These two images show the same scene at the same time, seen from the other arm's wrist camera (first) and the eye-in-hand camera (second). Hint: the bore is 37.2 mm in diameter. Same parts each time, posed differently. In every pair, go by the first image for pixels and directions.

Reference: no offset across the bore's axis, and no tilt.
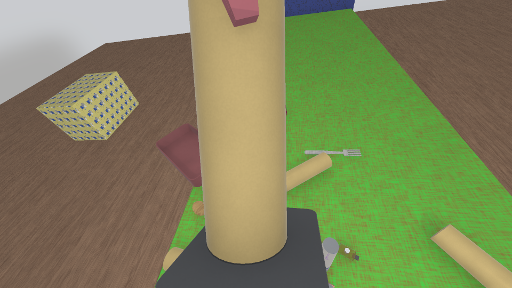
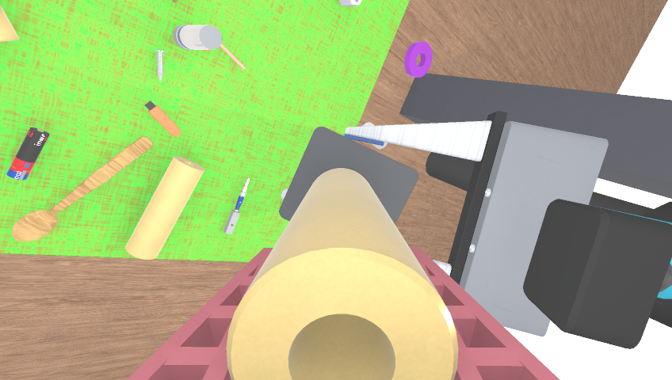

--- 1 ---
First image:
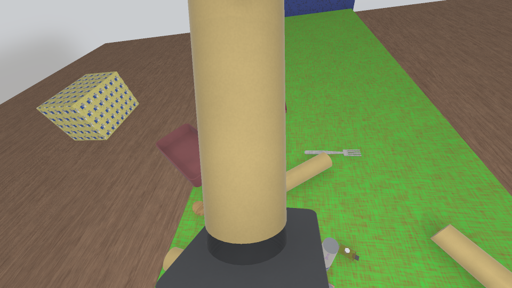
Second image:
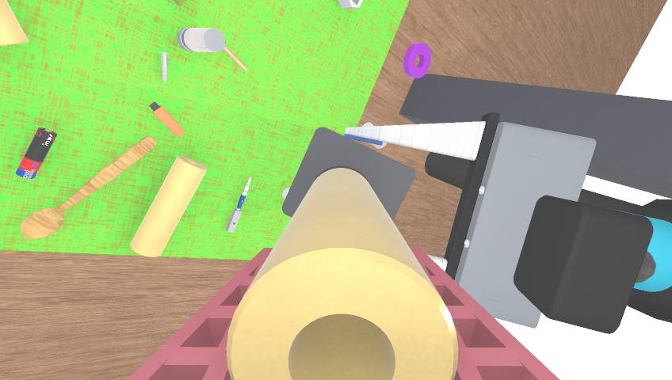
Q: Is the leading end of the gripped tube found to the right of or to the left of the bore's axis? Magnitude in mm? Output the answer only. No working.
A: 0 mm

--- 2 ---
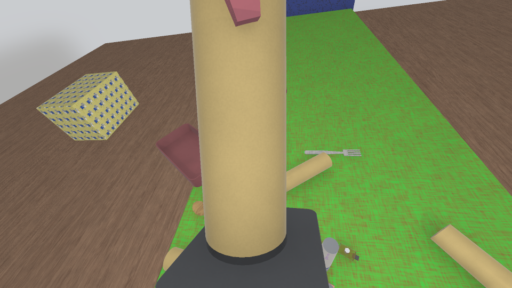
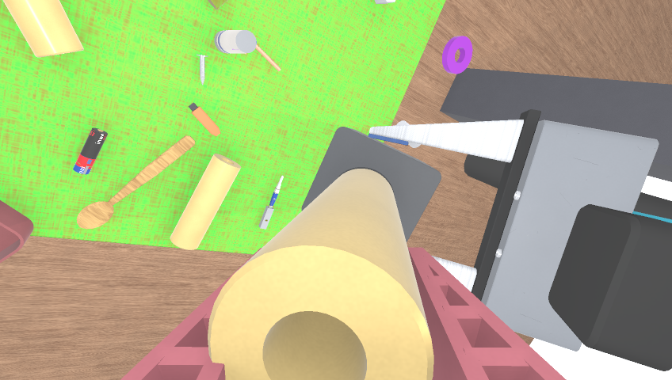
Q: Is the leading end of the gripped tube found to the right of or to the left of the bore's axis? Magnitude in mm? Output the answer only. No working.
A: 0 mm

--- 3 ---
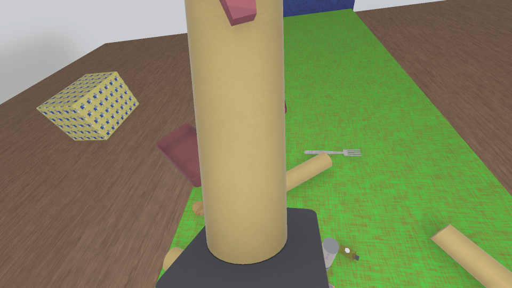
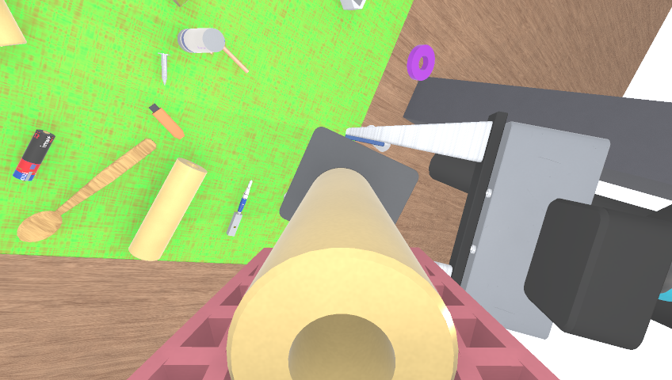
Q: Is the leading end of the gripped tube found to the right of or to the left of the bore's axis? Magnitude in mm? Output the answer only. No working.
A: 0 mm

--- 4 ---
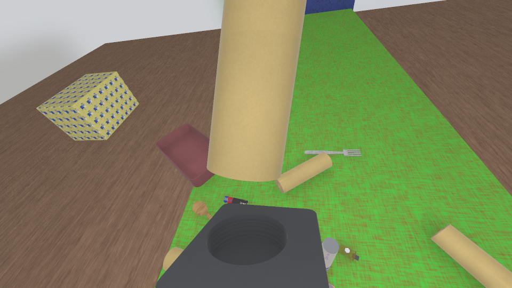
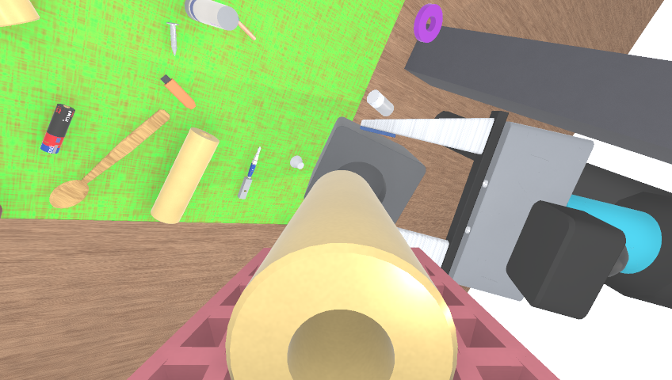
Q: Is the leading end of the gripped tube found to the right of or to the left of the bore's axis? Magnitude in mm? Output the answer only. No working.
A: 0 mm
